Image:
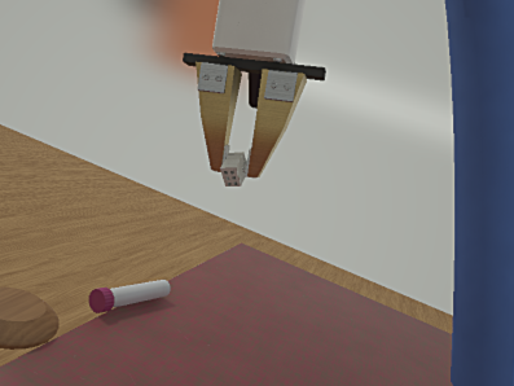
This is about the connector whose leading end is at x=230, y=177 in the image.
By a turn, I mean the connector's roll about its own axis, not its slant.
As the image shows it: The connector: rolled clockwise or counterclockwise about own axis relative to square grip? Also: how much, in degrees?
15.9 degrees counterclockwise
